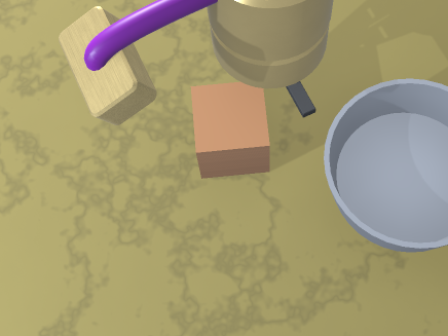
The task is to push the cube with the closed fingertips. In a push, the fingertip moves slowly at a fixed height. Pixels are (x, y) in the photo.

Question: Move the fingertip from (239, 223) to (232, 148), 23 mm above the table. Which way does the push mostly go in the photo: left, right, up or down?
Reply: up

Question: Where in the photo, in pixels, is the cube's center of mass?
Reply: (231, 130)

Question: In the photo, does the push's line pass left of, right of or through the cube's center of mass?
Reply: Through it

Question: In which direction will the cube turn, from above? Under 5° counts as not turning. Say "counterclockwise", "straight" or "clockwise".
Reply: straight
